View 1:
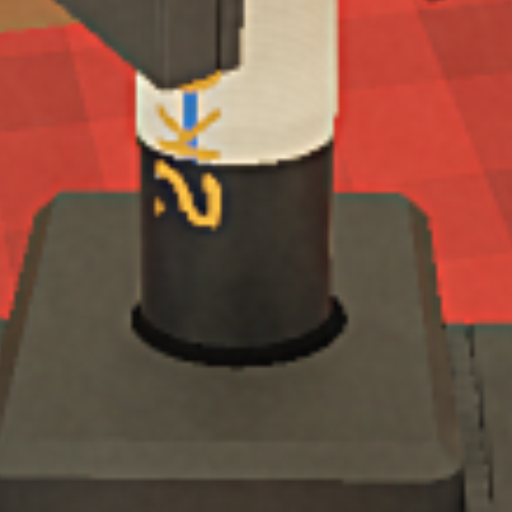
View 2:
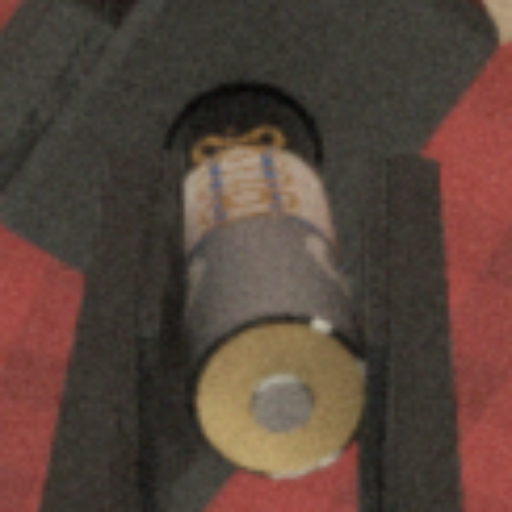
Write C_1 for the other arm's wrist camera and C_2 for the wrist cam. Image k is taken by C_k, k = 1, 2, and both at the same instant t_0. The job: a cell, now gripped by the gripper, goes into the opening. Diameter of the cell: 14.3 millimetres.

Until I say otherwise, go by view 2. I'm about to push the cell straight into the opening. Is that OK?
Yes. It's lined up and straight, so push it straight in.
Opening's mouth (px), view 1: (238, 317)
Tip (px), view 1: (235, 307)
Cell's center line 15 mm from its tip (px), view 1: (235, 120)
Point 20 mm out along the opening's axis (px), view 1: (238, 65)
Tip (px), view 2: (241, 157)
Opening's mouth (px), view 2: (243, 156)
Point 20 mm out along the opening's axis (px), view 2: (256, 237)
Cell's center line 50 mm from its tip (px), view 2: (281, 399)
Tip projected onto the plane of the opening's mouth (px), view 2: (241, 154)
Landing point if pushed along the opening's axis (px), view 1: (235, 317)
